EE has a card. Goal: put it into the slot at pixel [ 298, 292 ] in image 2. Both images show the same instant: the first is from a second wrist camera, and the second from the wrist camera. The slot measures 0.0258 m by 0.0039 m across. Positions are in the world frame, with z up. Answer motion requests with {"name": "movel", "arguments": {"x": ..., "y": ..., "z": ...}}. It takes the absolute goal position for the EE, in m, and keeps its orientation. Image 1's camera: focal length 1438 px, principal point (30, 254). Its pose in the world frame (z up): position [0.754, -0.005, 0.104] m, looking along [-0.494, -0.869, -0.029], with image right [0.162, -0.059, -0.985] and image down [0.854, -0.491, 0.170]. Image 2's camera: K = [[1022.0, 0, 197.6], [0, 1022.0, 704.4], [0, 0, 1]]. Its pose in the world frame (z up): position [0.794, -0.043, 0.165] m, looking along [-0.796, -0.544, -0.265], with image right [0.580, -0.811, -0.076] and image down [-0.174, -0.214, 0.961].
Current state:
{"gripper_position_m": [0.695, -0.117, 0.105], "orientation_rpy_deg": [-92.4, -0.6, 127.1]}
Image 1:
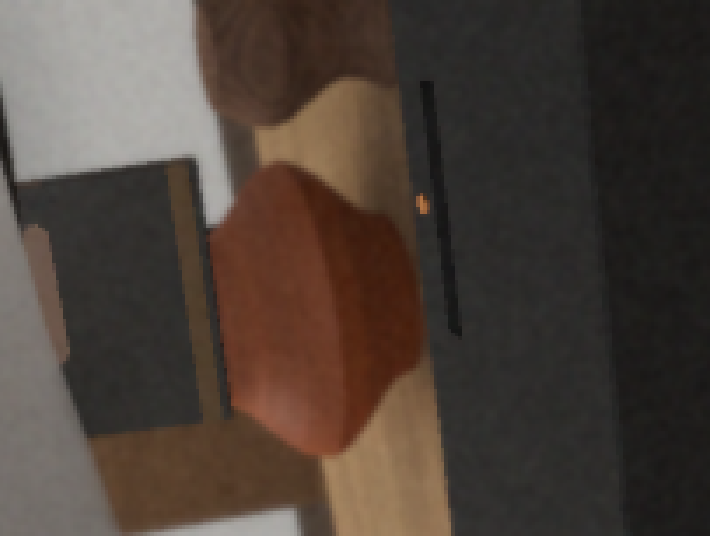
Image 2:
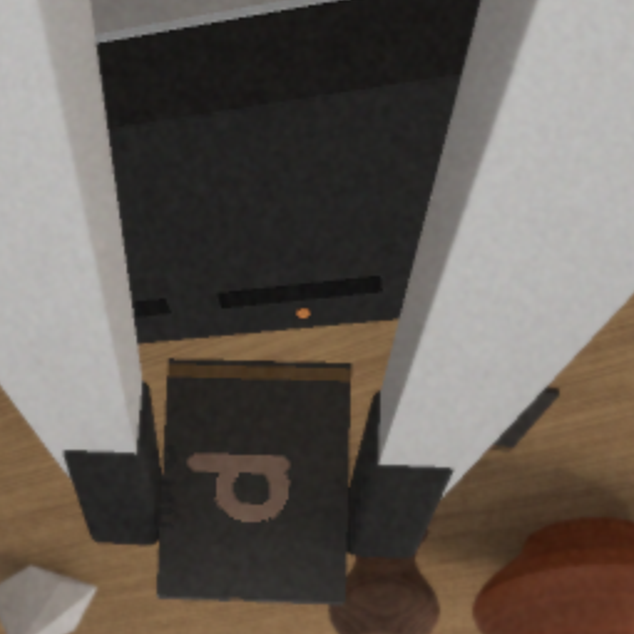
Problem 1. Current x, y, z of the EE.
[0.695, -0.117, 0.105]
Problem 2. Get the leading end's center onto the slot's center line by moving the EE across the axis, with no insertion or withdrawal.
{"name": "movel", "arguments": {"x": 0.682, "y": -0.133, "z": 0.105}}
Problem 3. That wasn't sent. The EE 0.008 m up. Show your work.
Now at [0.695, -0.117, 0.105]
Move by [0.000, 0.000, 0.008]
x: 0.695 + 0.000 = 0.695
y: -0.117 + 0.000 = -0.117
z: 0.105 + 0.008 = 0.113
Answer: {"name": "movel", "arguments": {"x": 0.695, "y": -0.117, "z": 0.113}}
